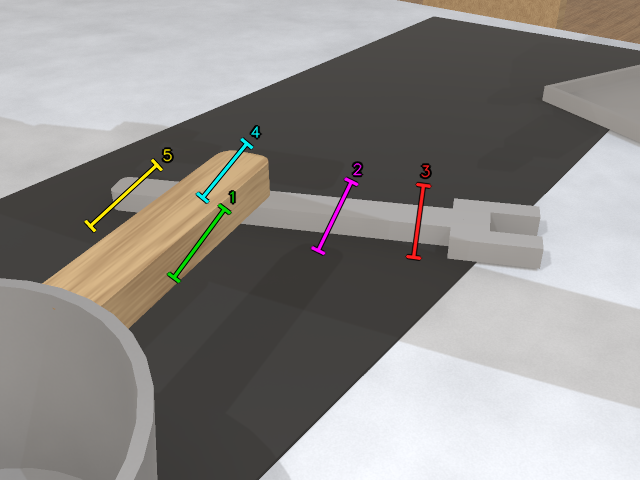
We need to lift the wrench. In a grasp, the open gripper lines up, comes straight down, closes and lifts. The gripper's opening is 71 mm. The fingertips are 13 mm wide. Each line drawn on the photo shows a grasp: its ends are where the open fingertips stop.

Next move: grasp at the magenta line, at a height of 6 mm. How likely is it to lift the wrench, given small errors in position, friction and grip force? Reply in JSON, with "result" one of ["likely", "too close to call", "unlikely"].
{"result": "likely"}
